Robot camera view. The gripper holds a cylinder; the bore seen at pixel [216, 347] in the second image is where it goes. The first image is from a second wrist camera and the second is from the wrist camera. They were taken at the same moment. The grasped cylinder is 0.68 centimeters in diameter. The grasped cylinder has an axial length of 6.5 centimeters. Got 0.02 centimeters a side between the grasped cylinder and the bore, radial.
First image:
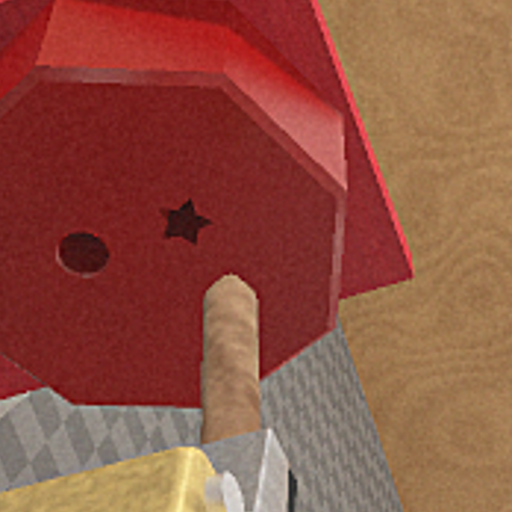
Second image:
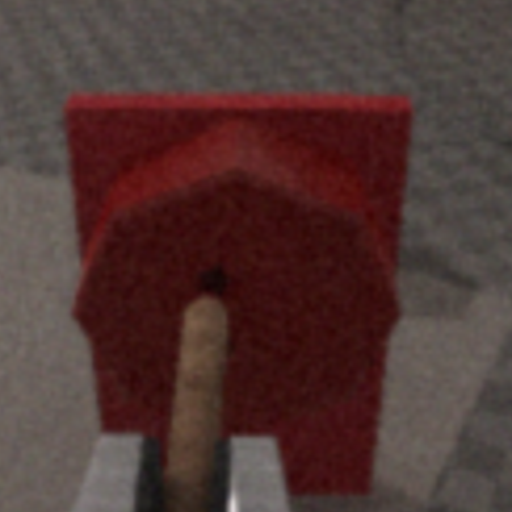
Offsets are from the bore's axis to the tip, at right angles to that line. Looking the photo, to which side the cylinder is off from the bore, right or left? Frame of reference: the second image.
Left
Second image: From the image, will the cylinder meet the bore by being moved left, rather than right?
No
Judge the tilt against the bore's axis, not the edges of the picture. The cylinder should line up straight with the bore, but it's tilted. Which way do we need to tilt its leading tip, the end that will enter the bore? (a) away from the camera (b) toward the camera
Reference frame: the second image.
b
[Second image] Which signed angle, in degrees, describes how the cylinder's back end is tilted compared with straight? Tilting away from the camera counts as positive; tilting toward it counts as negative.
-2°
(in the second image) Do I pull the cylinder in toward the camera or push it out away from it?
Push it out away from the camera, 24 mm.
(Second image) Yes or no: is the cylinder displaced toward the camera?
Yes
